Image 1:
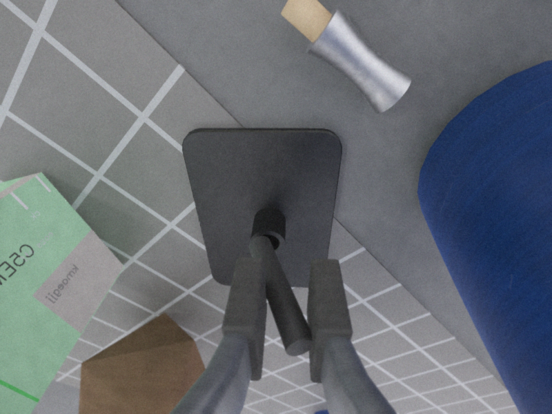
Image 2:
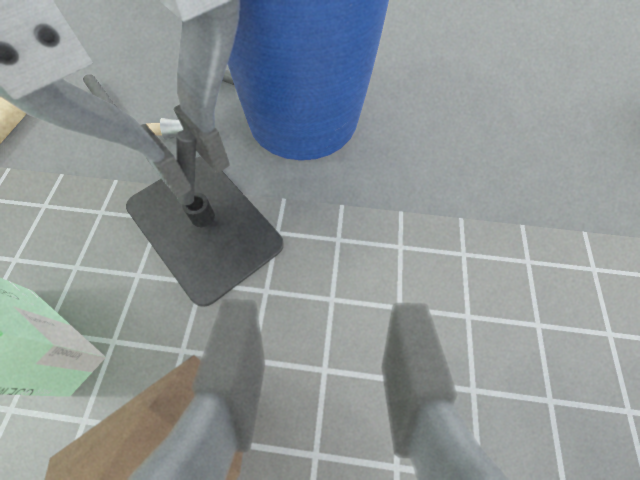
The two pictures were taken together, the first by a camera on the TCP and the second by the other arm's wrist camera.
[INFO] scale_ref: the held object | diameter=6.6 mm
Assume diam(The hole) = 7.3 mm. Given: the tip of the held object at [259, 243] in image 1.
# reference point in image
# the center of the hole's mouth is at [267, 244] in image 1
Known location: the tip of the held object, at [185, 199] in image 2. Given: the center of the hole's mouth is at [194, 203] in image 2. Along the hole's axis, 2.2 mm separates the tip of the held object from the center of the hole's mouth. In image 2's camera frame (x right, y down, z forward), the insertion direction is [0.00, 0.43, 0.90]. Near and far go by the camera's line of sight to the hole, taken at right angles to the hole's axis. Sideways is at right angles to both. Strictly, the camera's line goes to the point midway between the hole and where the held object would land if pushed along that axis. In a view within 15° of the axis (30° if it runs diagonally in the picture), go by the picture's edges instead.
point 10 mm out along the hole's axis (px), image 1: [265, 269]
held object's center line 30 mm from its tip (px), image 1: [296, 337]
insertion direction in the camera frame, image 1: [0.04, -0.60, 0.80]
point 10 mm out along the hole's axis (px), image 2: [187, 189]
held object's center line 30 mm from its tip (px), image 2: [186, 141]
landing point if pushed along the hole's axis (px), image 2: [187, 202]
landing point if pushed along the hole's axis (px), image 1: [259, 238]
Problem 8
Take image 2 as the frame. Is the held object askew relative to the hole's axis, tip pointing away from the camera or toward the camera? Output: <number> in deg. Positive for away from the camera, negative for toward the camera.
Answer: -1
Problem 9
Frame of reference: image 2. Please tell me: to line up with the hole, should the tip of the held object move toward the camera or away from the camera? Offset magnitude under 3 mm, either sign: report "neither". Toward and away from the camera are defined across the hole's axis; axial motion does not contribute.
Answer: neither
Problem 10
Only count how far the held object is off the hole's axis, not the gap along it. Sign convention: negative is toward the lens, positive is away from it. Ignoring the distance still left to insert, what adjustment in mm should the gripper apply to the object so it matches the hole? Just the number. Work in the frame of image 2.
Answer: -2.0
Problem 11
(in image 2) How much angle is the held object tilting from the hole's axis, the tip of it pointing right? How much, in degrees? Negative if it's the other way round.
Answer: -21
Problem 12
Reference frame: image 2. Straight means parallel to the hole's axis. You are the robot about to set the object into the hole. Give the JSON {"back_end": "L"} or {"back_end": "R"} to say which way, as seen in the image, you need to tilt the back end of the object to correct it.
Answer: {"back_end": "L"}
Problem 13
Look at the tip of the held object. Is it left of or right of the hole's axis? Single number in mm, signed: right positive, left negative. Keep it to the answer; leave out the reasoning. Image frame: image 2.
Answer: -2.5
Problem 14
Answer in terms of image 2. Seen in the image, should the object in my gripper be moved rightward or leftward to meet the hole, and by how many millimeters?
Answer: Rightward, 2.5 mm
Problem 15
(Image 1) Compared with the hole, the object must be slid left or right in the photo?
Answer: Right
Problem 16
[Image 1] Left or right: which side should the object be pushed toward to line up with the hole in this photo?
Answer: right
